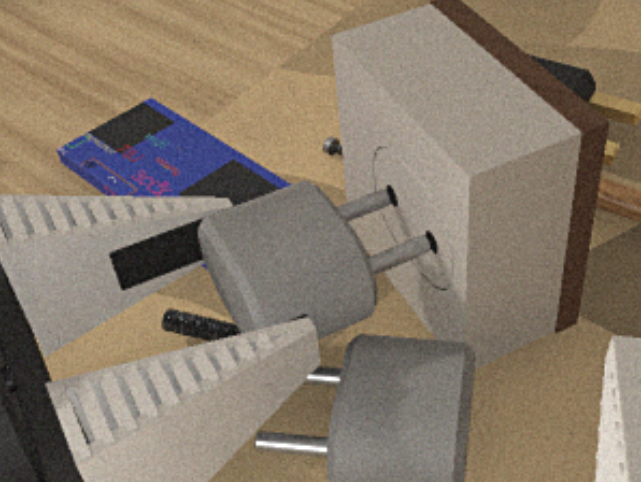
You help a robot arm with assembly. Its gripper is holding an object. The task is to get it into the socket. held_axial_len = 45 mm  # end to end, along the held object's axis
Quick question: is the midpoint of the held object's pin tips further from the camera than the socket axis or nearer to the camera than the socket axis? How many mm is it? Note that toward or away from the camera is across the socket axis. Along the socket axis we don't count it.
0.1 mm nearer
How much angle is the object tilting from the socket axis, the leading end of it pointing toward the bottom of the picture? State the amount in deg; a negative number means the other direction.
0
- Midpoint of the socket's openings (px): [411, 218]
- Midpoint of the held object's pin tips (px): [406, 219]
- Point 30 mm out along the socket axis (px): [296, 264]
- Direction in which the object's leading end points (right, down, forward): [0.86, -0.37, 0.34]
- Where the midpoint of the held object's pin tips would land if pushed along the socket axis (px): [410, 217]
